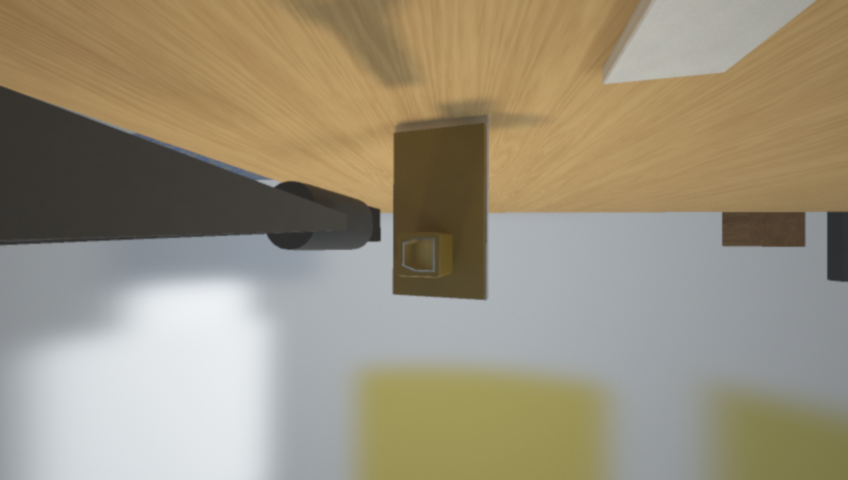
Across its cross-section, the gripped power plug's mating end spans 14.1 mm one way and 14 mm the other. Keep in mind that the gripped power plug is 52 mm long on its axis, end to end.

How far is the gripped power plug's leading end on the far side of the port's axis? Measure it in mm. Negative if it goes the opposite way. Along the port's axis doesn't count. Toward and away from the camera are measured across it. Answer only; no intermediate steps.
+16.9

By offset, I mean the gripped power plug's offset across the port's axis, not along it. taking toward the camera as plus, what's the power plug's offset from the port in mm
-16.9 mm

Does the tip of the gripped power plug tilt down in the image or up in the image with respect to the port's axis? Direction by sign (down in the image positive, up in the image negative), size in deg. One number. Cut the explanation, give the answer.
+1

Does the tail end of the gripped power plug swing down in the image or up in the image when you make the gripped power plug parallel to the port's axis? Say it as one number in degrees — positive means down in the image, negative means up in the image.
+1

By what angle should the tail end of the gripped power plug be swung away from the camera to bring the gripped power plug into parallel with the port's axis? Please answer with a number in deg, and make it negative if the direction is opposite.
+4

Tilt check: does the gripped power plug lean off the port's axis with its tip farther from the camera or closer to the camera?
farther
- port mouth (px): [418, 254]
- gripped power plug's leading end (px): [365, 226]
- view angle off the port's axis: 20 degrees
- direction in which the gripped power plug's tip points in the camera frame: [0.25, 0.02, 0.97]
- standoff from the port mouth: 21.4 mm
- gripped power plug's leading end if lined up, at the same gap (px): [401, 256]
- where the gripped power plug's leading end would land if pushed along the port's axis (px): [386, 228]
